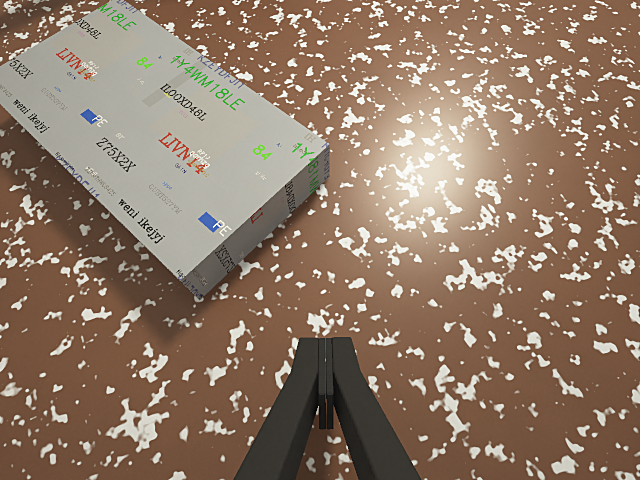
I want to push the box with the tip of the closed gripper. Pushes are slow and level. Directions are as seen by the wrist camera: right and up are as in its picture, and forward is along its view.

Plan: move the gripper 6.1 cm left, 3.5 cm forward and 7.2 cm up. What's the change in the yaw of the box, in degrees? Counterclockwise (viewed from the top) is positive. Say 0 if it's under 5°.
0

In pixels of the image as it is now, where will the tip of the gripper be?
[199, 186]

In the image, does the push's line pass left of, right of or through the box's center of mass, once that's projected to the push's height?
Through it

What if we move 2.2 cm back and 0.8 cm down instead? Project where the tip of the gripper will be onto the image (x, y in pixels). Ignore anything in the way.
[326, 396]
